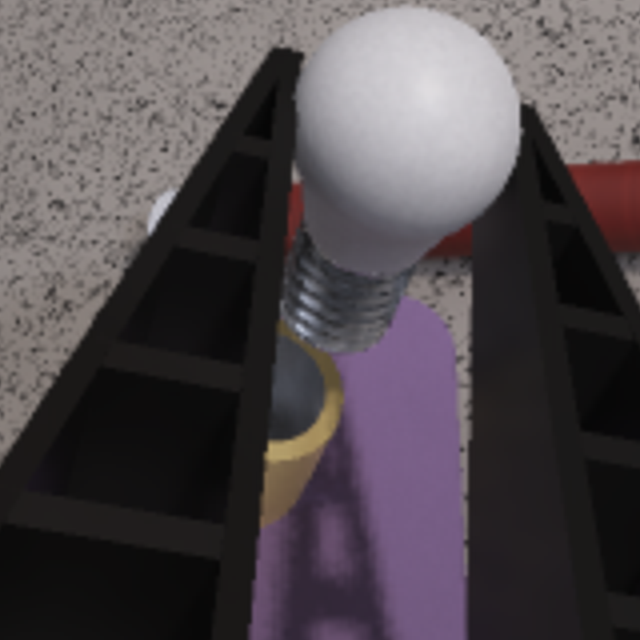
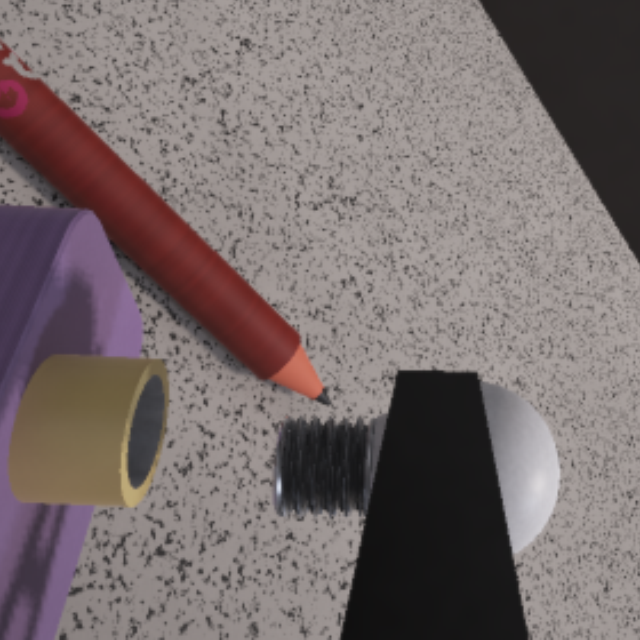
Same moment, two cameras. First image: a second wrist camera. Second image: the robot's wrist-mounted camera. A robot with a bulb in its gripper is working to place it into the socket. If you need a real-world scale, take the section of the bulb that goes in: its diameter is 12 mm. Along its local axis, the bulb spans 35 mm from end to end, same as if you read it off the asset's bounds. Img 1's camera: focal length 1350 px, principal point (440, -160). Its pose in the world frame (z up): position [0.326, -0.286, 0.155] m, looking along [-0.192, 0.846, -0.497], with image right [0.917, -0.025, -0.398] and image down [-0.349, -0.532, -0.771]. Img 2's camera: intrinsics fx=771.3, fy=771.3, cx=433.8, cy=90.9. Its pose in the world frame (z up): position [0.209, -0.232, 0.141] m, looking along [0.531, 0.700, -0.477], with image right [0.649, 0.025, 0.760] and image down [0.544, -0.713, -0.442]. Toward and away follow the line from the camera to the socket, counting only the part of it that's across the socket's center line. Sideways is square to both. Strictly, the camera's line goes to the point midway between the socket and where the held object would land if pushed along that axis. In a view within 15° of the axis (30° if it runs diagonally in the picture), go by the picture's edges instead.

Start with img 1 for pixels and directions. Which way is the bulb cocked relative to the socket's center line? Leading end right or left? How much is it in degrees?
3.1° right

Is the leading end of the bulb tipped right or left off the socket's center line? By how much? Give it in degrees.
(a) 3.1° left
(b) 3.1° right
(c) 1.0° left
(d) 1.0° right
b

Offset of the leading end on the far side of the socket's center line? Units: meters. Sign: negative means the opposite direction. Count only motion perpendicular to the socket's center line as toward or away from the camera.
-0.0020

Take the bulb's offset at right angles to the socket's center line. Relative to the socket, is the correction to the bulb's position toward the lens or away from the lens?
Away from the lens
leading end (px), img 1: (333, 305)
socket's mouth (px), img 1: (265, 384)
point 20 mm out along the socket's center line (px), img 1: (322, 262)
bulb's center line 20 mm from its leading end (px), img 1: (389, 163)
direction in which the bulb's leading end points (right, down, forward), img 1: [-0.29, 0.82, 0.49]
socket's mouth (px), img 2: (146, 430)
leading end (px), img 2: (282, 465)
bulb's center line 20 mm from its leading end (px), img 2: (438, 467)
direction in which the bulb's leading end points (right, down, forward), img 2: [-1.00, -0.01, 0.01]
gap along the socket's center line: 0.0175 m
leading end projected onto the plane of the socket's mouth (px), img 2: (144, 458)
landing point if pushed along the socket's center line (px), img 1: (282, 411)
